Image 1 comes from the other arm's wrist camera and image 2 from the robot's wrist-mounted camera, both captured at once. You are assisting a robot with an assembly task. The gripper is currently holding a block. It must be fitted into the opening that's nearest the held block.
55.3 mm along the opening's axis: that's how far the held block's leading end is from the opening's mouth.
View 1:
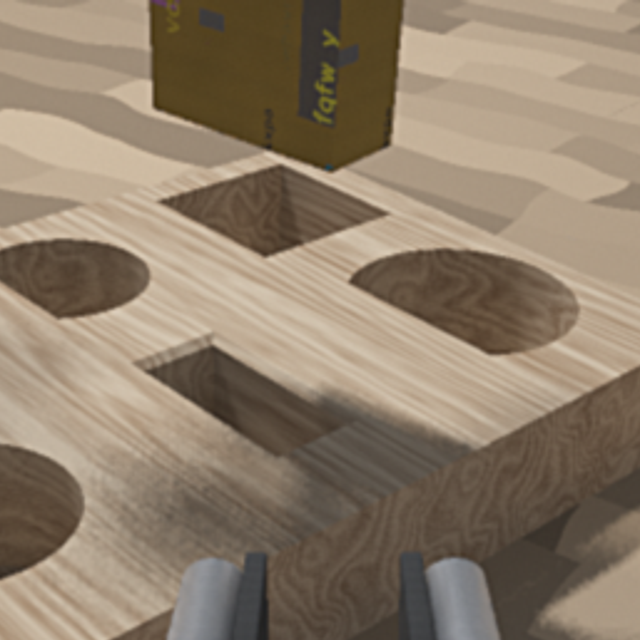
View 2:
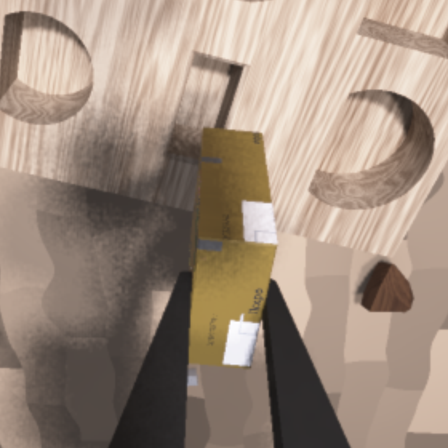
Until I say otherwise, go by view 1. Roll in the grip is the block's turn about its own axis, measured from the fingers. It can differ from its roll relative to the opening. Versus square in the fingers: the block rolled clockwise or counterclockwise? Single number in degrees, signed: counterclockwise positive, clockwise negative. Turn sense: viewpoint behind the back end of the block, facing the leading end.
0

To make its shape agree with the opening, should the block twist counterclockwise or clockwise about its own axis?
Clockwise

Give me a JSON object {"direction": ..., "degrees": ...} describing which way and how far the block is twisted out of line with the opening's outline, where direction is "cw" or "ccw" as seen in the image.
{"direction": "ccw", "degrees": 9}

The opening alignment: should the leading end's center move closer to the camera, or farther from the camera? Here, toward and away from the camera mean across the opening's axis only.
Closer

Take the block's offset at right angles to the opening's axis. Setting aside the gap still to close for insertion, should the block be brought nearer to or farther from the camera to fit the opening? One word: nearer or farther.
nearer
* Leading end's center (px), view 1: (270, 128)
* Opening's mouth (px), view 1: (243, 389)
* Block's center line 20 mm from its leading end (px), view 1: (272, 20)
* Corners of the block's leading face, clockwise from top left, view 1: (155, 110), (216, 88), (388, 147), (331, 174)
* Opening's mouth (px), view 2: (204, 113)
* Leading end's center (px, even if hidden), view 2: (224, 187)
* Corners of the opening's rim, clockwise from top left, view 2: (194, 55), (244, 68), (212, 165), (167, 154)
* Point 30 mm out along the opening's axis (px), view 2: (203, 147)
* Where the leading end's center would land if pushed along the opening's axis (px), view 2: (221, 116)
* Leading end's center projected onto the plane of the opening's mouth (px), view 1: (267, 378)

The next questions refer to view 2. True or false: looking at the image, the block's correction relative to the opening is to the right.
False

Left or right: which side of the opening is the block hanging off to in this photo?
right
